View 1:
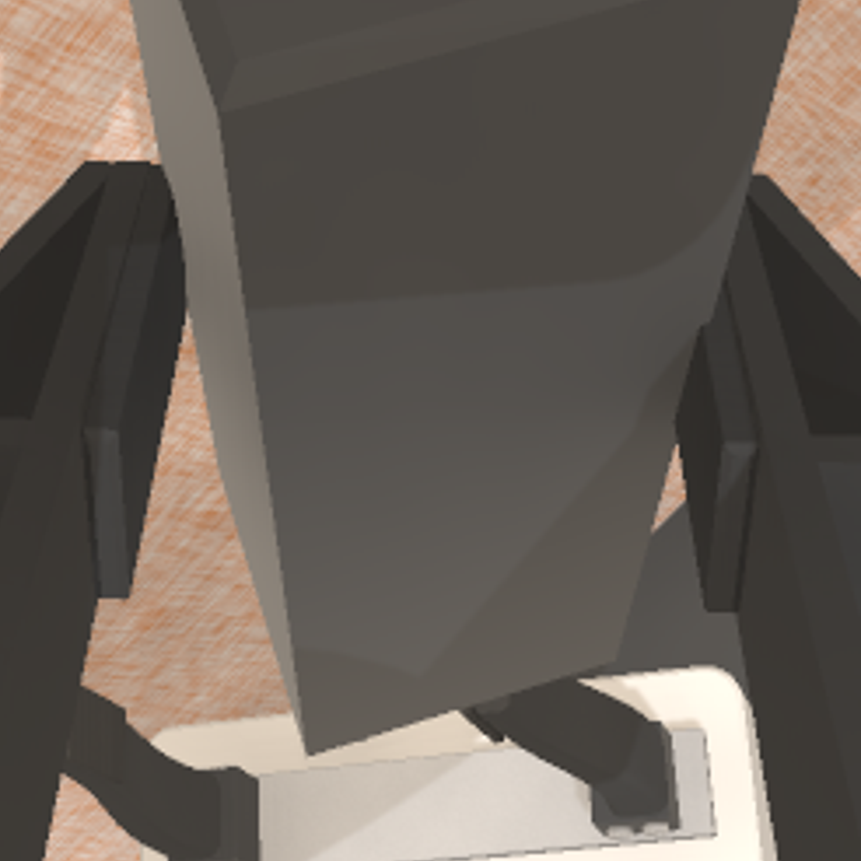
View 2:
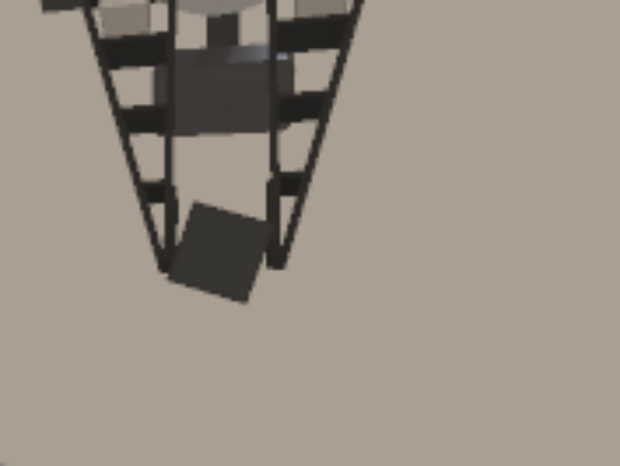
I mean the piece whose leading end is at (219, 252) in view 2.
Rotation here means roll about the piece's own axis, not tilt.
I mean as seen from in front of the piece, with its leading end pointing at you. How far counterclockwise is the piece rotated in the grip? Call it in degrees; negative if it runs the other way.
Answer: -19

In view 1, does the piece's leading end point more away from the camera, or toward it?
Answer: Away
